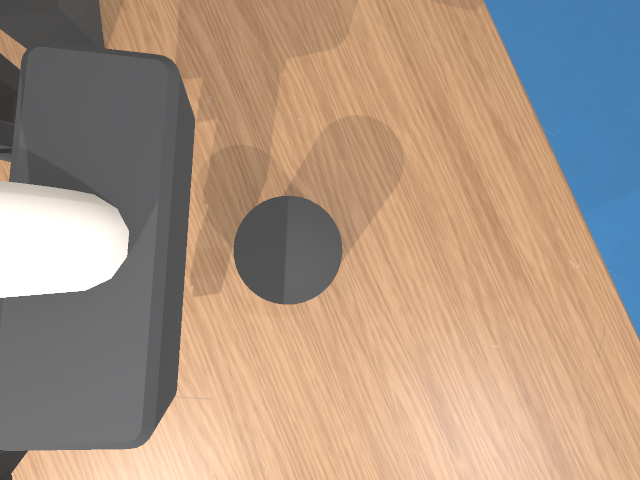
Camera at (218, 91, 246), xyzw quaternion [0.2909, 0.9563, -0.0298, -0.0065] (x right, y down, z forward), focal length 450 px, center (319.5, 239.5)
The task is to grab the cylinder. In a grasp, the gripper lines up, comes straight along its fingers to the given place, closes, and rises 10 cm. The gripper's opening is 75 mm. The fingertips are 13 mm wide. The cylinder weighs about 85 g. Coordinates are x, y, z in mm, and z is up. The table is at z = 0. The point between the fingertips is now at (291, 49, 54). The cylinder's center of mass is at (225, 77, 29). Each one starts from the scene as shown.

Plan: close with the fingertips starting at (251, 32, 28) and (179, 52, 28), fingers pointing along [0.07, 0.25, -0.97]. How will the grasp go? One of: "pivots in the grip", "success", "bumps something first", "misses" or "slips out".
misses

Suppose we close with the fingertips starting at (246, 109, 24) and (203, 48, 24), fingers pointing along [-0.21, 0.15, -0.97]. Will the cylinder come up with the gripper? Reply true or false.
true

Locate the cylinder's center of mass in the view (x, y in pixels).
(292, 252)

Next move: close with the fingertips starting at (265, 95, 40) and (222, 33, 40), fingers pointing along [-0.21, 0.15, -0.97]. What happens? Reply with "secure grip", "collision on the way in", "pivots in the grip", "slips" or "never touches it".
slips

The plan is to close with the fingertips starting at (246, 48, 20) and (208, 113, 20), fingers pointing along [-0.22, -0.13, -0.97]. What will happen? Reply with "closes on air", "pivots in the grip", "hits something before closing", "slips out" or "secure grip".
secure grip

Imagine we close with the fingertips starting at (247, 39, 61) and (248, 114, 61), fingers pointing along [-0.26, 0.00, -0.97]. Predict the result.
The fingers miss it, and close on air.

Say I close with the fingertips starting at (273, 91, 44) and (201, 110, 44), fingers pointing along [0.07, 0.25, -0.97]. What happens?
It slips out as the fingers close.

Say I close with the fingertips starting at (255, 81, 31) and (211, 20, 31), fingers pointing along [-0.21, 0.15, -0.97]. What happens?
A finger catches its edge, and pushes it aside.

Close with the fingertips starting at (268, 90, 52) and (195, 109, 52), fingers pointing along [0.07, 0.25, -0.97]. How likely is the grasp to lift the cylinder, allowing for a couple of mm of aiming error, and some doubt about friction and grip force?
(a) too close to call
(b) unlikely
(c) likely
a

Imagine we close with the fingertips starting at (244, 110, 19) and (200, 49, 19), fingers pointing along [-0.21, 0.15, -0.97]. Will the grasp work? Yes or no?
Yes

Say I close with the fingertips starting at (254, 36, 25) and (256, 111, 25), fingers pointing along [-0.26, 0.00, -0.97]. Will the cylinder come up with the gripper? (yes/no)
no

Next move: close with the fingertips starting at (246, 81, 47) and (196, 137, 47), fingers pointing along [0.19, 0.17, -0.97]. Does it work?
No.
